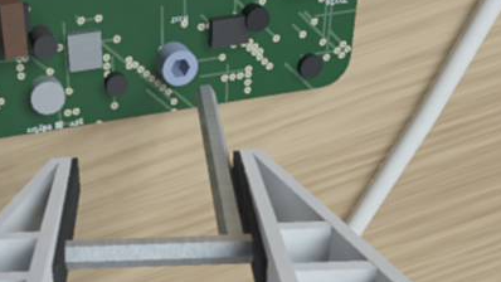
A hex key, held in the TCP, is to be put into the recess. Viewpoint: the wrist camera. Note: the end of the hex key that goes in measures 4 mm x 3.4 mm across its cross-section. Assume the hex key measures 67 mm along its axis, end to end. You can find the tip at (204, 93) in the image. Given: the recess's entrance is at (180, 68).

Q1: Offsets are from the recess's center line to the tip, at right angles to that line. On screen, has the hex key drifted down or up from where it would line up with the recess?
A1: Down

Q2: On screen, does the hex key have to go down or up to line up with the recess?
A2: Up

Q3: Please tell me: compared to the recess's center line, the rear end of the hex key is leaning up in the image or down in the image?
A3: up

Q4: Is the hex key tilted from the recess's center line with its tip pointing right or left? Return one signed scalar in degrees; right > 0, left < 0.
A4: 16

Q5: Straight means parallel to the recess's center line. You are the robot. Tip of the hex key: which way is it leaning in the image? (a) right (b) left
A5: a
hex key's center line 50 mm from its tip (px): (226, 201)
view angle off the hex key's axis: 19°
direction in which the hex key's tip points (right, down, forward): [0.07, -0.49, 0.87]
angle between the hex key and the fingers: 0°
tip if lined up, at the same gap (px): (198, 87)
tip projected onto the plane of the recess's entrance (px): (186, 73)
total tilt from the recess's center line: 16°
